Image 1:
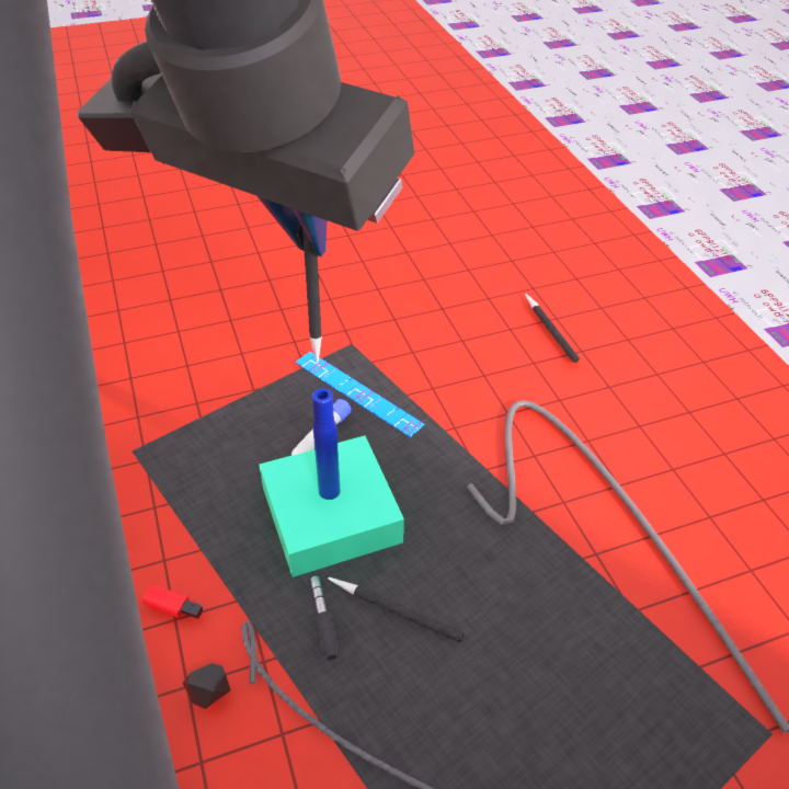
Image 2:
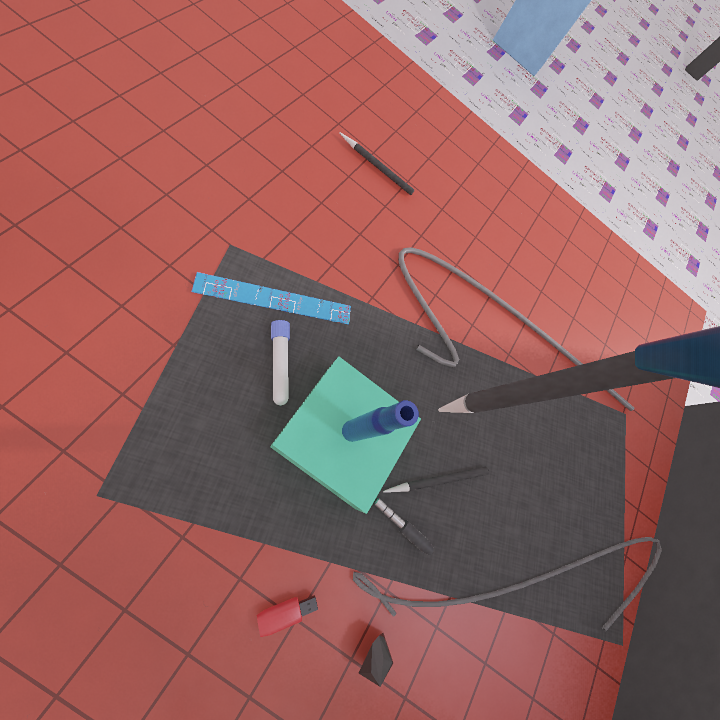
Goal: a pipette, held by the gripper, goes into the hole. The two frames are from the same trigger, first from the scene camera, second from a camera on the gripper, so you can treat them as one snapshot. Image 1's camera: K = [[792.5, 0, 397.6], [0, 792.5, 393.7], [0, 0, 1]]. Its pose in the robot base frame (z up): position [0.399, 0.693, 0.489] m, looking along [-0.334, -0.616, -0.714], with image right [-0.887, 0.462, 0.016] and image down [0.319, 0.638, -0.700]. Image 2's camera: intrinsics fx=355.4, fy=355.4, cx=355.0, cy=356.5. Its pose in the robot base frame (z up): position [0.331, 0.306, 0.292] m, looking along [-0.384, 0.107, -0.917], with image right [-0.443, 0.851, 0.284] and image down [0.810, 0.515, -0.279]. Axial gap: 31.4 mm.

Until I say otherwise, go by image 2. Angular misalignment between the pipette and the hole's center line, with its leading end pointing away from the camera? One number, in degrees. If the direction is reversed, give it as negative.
-2
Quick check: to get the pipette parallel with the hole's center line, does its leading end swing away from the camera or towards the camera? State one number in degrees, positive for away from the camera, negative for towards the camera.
2
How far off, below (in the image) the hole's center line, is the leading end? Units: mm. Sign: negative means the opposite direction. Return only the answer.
3
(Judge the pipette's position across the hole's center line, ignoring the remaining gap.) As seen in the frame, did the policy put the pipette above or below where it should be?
Below
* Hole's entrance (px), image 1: (322, 394)
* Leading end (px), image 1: (317, 361)
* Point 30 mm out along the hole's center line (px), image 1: (319, 360)
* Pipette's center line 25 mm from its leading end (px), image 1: (315, 331)
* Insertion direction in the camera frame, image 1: [-0.02, 0.70, 0.71]
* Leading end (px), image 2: (439, 410)
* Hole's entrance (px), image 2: (407, 413)
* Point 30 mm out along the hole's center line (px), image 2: (436, 403)
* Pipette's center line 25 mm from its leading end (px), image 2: (478, 401)
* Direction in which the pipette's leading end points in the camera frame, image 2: [-0.32, 0.25, 0.91]
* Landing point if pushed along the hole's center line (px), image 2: (408, 419)
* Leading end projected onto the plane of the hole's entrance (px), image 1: (319, 397)
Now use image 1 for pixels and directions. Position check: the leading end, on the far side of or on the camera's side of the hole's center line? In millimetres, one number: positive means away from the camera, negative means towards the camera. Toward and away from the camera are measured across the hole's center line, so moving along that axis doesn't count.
-2
